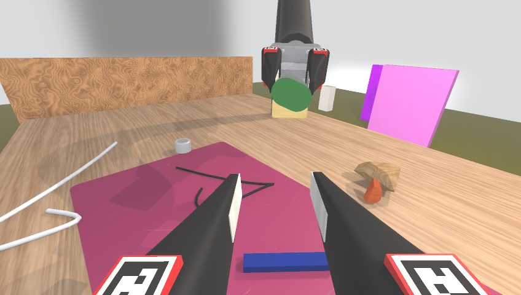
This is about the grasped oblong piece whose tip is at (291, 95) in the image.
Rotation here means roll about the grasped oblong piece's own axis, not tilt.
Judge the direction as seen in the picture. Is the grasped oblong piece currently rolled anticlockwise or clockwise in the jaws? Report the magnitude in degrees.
clockwise, 21 degrees
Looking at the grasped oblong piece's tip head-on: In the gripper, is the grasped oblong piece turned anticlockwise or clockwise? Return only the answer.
clockwise
